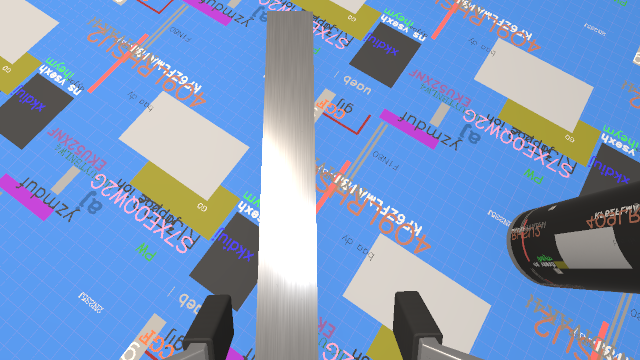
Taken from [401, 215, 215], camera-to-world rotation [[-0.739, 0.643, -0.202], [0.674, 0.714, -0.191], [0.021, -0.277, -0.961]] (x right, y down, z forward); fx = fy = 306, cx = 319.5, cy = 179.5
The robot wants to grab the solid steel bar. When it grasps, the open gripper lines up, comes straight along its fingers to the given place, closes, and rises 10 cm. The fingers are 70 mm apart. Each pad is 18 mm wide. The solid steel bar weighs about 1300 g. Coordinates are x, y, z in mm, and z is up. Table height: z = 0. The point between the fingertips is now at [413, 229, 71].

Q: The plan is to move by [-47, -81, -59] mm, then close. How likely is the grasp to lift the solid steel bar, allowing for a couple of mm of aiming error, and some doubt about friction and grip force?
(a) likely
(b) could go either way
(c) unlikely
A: a
